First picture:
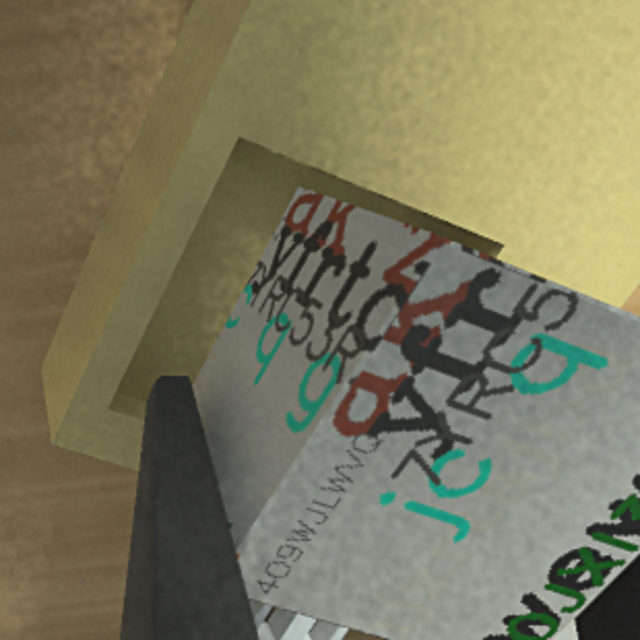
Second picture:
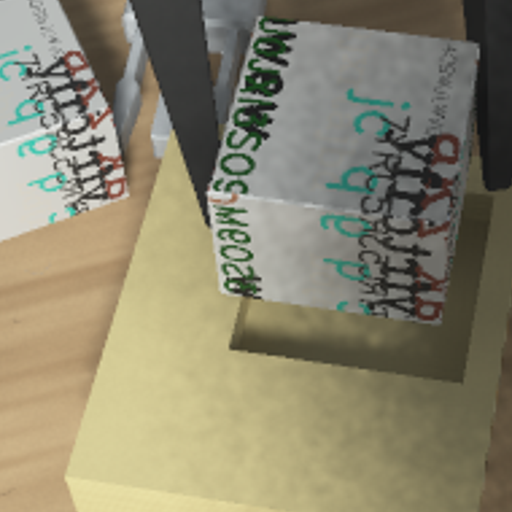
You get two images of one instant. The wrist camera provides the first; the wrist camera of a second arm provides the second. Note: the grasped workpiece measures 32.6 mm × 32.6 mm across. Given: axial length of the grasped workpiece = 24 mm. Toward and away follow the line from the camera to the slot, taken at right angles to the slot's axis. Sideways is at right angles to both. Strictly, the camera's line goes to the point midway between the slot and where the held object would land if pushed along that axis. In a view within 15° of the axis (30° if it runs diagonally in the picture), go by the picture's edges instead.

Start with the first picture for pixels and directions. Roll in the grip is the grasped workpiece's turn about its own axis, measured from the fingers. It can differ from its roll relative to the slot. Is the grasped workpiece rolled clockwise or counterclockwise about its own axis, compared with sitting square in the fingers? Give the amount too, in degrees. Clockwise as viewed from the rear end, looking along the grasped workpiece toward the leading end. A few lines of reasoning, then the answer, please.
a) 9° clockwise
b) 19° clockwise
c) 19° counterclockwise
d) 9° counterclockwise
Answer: Across its leading end, its midline runs from [273, 491] to [435, 241]
Square in the fingers, that would run from [315, 497] to [385, 231]
So it's rolled about 19° clockwise
So: b
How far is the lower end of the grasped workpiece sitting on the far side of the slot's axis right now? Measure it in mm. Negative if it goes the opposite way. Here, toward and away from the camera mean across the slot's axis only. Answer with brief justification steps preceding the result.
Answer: The first picture: leading end at [346, 377], slot at [294, 331]
The second picture: leading end at [349, 221], slot at [365, 270]
Let g be the gap along the axis, d the offset away from the first picture's camera, and s the offset downward in the first picture
s ≈ 0.0 mm
In the first picture it looks 7.8 mm out along the axis: 0.51 g + 0.86 d = 7.8
In the second picture it looks -2.3 mm across the axis (right is positive): -0.88 d + 0.47 s = -2.3
Solving: g = 10.9 mm, d = 2.6 mm
So: +2.6
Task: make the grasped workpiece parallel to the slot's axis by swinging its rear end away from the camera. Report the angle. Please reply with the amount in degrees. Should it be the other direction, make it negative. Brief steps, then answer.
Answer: If it were straight, the grasped workpiece would be seen about 36° from end-on
It's seen about 36° from end-on
Its rear end leans 36 - 36 = 0°
So: 0
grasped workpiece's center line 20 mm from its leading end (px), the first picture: [453, 468]
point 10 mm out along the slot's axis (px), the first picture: [328, 362]
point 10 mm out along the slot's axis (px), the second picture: [364, 231]
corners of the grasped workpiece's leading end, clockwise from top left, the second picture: [265, 125], [472, 152], [440, 326], [220, 295]
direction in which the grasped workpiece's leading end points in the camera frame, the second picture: [0.02, 0.51, 0.86]
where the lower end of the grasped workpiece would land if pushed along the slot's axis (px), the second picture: [350, 264]
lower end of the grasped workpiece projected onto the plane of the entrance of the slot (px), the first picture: [307, 343]
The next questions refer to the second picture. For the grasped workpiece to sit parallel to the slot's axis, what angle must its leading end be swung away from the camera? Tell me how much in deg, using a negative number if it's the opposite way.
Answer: -1
